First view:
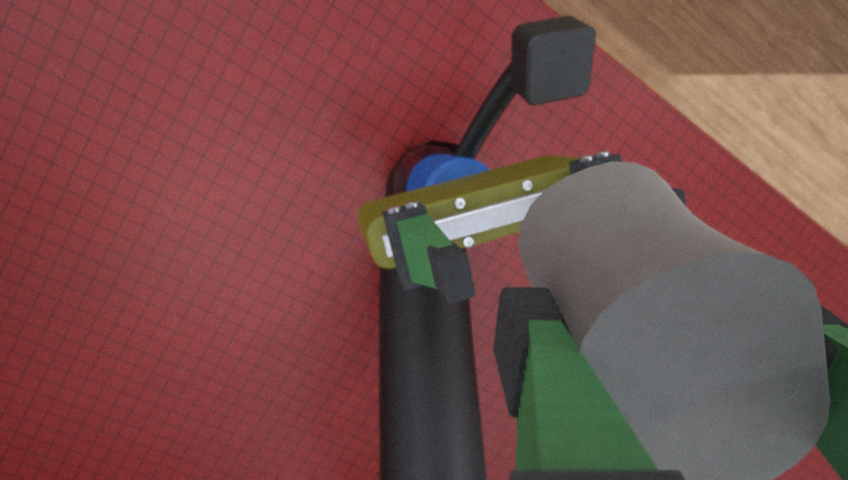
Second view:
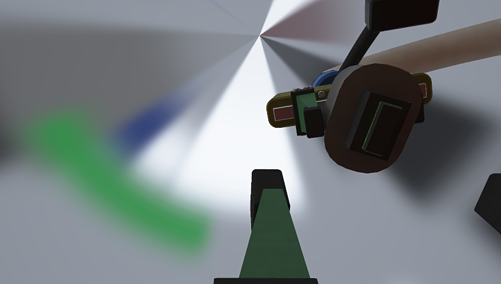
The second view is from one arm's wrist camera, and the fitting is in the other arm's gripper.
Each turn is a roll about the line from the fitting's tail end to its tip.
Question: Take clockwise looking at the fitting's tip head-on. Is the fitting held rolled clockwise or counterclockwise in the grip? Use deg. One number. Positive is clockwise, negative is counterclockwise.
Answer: 26
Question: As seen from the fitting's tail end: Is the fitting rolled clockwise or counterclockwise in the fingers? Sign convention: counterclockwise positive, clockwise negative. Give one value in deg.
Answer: 26
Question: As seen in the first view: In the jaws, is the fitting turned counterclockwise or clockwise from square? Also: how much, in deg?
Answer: 26 deg counterclockwise
